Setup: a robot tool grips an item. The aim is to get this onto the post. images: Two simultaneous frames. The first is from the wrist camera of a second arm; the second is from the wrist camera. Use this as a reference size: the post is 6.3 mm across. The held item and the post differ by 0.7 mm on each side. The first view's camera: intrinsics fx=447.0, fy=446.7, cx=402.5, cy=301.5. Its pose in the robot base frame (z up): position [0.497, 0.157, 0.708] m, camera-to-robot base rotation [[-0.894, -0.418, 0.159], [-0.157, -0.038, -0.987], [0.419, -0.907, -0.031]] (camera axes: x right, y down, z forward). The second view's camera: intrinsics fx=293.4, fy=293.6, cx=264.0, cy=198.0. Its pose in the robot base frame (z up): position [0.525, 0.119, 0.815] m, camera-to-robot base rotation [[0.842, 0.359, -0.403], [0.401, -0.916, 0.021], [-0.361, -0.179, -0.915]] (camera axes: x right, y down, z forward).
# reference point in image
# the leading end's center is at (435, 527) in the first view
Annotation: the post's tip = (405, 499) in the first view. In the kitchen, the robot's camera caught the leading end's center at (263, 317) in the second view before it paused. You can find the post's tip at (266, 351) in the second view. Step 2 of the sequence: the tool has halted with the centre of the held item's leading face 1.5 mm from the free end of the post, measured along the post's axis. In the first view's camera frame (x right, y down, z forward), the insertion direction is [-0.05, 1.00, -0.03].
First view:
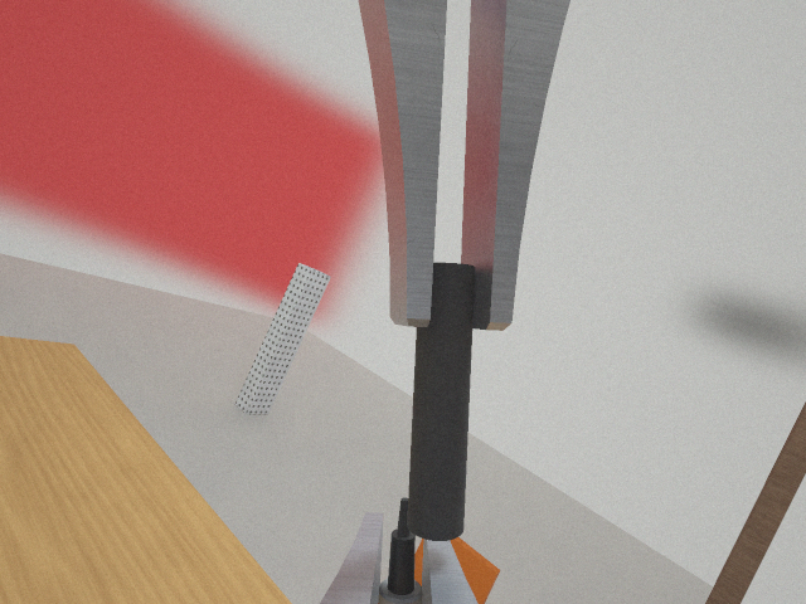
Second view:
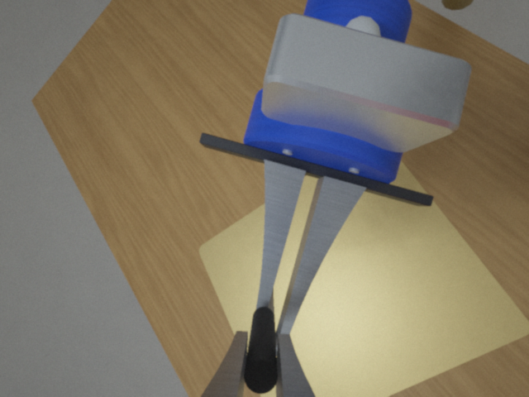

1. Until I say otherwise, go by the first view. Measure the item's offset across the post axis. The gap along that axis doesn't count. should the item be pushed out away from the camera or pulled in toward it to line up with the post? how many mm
pushed out away from the camera, 16.5 mm
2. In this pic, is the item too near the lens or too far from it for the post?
Too near
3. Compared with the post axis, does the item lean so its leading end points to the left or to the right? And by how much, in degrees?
0.0°
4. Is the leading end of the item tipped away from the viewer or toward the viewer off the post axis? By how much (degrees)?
0.0°
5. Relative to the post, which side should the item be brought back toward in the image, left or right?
Left
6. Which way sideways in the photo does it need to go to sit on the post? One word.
left
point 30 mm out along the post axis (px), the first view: (411, 371)
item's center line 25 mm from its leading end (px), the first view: (441, 401)
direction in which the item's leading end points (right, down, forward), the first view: [-0.05, 1.00, -0.03]
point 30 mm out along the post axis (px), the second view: (265, 387)
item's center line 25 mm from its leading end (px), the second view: (262, 339)
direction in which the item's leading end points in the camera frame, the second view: [0.02, 0.03, 1.00]
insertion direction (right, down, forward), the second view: [0.02, 0.03, 1.00]
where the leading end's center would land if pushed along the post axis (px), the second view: (263, 316)
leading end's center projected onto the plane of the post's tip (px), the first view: (434, 535)
